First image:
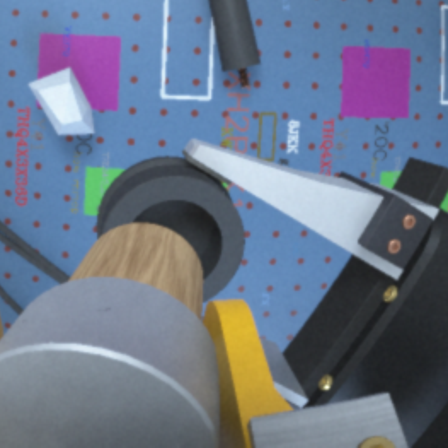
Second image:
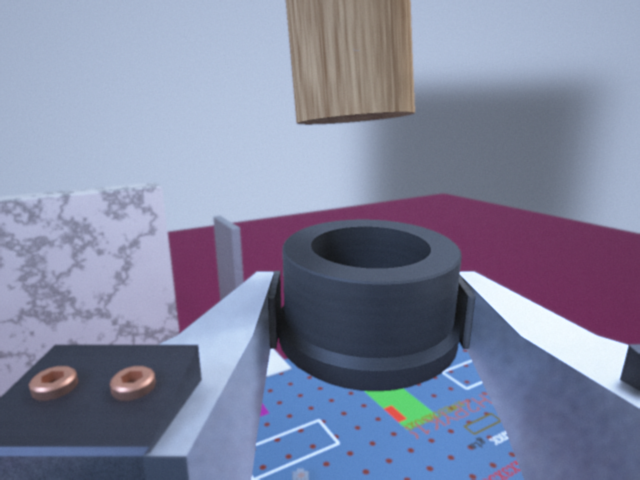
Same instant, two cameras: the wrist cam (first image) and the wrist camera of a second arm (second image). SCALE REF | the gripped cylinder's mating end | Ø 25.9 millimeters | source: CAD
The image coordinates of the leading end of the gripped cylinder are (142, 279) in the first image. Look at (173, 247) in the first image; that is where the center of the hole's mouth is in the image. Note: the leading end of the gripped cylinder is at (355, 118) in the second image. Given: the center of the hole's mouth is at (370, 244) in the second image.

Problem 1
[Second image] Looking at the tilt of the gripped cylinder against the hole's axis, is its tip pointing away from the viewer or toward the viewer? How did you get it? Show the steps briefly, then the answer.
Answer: If it were straight, the gripped cylinder would be seen about 85° from end-on
It's seen about 94° from end-on
Its rear end leans 94 - 85 = 9° away from the viewer, so its tip points toward the viewer
=> toward
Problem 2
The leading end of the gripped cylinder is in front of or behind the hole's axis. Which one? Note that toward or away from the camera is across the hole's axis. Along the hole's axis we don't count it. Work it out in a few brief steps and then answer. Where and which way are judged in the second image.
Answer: The second image: tip at (355, 118), hole at (370, 244)
The first image: tip at (142, 279), hole at (173, 247)
Let g be the gap along the axis, d the offset away from the second image's camera, and s the offset to the right in the second image
s ≈ -4.3 mm
In the second image it looks 27.6 mm out along the axis: 0.94 g + 0.35 d + 0.01 s = 27.6
In the first image it looks 4.7 mm out along the axis: 0.36 g - 0.77 d - 0.53 s = 4.7
Solving: g = 26.0 mm, d = 9.0 mm
=> behind
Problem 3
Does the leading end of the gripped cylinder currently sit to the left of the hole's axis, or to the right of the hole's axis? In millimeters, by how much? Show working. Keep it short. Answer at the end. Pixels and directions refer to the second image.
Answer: Tip at (355, 118), hole at (370, 244)
Gap along the axis ≈ 26.2 mm
Pushed straight in, it lands at (352, 231)
Its miss has a component of 18.6 px to the left
Scale that way ≈ 4.36 px/mm
Offset = 18.6 / 4.36 = 4.3 mm
=> left, 4.3 mm
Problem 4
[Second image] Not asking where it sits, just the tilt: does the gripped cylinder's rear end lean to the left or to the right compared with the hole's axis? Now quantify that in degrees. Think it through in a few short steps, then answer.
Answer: Tip at (355, 118)
20 mm back along its center line: (348, 21)
If it were straight, that would be at (357, 17)
The difference has a component of 9.1 px to the left
At about 4.81 px/mm, that's 9.1 / 4.81 = 1.9 mm
Its rear end leans asin(1.9 / 20) = 5° that way, so its tip points to the right
=> left, 5°
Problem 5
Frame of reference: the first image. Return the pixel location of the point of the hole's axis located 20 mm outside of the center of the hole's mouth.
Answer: (183, 276)
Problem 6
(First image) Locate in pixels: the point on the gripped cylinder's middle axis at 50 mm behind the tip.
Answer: (93, 419)
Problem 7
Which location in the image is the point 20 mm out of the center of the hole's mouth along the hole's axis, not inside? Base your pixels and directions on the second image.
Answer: (374, 153)
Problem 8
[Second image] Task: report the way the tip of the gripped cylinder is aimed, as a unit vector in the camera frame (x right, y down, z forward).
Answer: [0.08, 0.98, 0.19]
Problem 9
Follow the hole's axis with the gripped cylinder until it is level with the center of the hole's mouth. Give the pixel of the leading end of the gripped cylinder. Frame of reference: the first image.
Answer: (136, 240)
